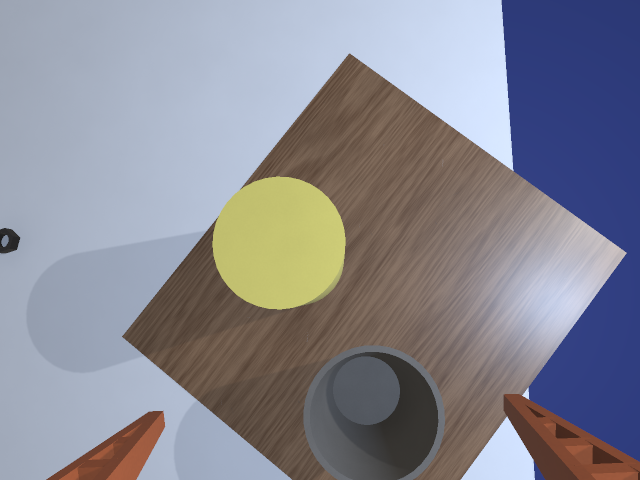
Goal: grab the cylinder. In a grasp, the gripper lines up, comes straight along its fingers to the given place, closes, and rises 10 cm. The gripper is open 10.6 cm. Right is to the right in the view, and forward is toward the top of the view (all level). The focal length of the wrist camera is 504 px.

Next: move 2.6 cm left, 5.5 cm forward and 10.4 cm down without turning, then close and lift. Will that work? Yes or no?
Yes

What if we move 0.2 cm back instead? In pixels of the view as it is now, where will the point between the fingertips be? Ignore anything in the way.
(333, 417)

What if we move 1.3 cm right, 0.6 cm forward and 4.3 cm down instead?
(366, 371)

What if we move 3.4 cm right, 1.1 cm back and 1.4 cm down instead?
(434, 436)

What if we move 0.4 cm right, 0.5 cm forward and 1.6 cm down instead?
(345, 385)
